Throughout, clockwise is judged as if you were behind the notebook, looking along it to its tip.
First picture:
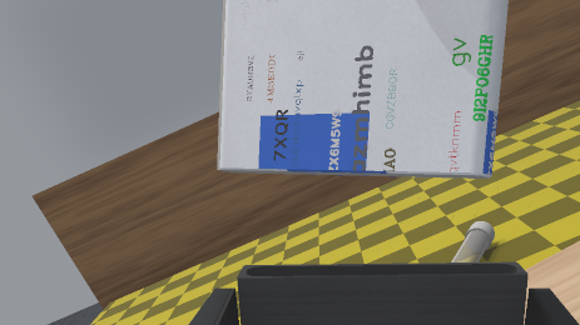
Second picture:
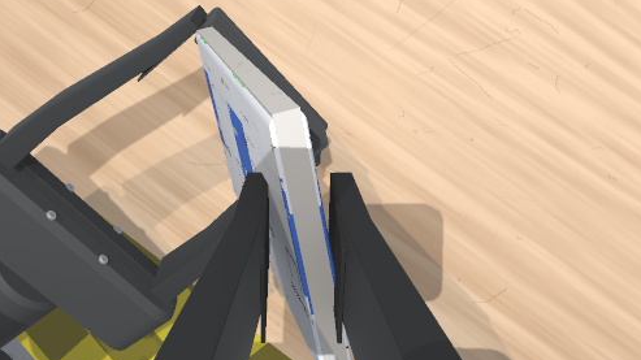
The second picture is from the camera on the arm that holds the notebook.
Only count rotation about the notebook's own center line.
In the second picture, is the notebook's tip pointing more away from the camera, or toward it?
Away
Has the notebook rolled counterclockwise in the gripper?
Yes
